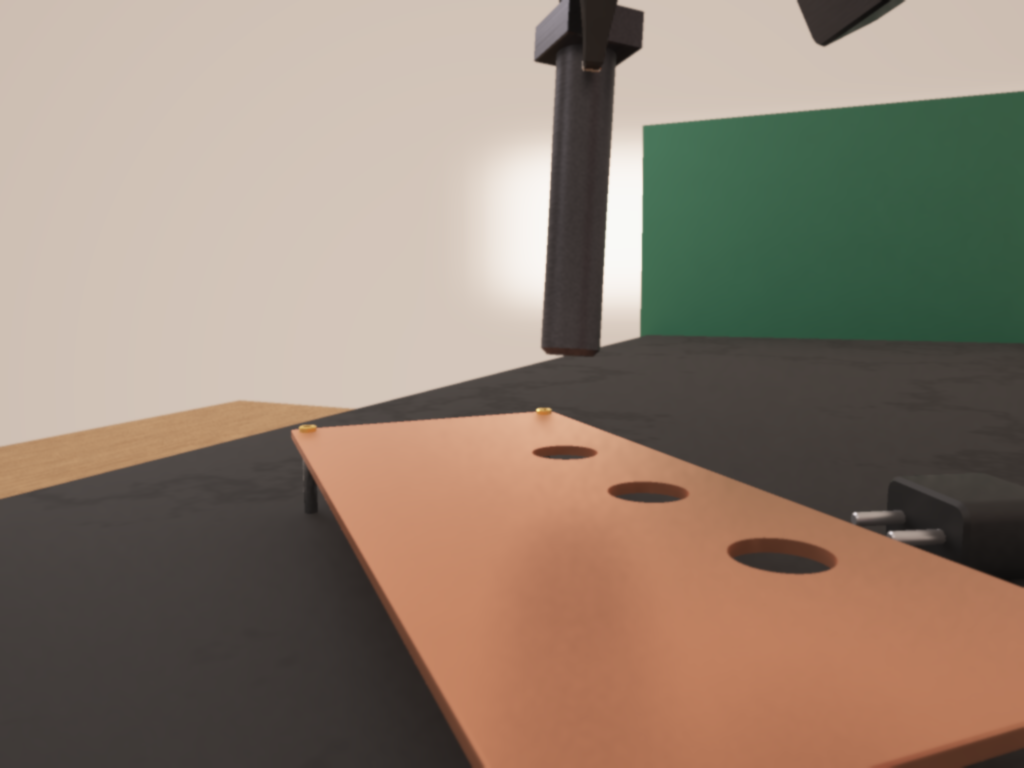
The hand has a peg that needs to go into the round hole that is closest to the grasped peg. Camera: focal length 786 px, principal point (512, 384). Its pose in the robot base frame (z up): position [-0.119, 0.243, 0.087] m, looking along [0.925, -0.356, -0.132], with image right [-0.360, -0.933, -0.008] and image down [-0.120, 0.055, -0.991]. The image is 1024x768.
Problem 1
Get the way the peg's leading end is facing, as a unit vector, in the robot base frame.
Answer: [-0.09, 0.10, -0.99]
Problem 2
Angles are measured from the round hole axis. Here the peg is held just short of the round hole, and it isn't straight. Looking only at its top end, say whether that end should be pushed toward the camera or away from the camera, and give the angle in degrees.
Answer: Toward the camera, 7°
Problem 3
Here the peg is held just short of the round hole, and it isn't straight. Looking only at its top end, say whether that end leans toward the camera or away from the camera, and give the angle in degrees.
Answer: Away from the camera, 7°
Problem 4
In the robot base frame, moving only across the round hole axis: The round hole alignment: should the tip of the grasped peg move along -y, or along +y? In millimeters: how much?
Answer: -y, 0.6 mm
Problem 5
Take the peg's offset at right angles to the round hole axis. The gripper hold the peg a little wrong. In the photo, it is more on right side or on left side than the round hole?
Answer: Right side
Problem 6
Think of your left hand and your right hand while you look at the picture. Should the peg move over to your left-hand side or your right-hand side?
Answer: It should move over to the left-hand side.
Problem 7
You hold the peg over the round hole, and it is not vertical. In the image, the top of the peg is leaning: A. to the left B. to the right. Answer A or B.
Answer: B
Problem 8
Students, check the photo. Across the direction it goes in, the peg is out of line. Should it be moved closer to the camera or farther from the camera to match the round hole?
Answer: Farther
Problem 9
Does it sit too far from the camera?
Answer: No.
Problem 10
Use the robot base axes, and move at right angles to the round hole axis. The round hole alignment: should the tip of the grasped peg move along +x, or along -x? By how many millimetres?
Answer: +x, 4.9 mm
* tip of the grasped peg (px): (569, 355)
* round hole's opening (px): (564, 452)
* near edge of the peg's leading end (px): (570, 355)
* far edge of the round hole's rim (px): (565, 445)
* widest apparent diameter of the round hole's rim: 66 px
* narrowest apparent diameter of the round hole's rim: 14 px
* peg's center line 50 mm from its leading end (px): (578, 196)
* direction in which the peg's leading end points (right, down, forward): [-0.05, 1.00, 0.02]
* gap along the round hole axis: 32.2 mm
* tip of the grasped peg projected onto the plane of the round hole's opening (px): (569, 455)
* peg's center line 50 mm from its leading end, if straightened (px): (570, 193)
